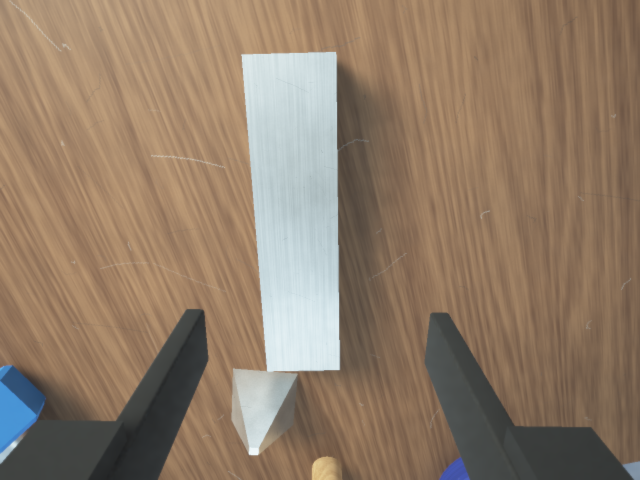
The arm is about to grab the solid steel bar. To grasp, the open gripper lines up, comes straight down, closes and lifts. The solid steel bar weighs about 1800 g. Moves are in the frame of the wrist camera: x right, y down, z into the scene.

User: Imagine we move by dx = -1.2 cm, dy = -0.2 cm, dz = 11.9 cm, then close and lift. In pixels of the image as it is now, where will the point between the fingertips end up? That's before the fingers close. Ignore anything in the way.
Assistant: (299, 287)

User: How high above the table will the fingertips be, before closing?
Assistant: 1.1 cm

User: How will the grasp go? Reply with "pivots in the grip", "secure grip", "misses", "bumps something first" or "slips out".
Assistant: pivots in the grip

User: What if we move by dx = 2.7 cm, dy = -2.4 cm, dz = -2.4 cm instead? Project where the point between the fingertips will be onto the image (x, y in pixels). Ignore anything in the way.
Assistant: (416, 267)

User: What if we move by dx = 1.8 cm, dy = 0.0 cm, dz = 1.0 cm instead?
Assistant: (369, 329)

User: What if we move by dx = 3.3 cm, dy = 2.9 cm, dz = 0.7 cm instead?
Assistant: (414, 415)

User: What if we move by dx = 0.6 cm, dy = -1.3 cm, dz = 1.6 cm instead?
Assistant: (333, 289)

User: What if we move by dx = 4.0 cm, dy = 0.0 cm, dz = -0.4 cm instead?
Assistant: (445, 338)

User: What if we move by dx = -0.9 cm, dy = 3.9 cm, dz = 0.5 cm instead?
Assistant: (290, 446)

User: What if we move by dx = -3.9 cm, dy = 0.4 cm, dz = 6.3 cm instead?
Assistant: (236, 313)

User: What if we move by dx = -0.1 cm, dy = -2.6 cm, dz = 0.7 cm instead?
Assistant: (314, 256)
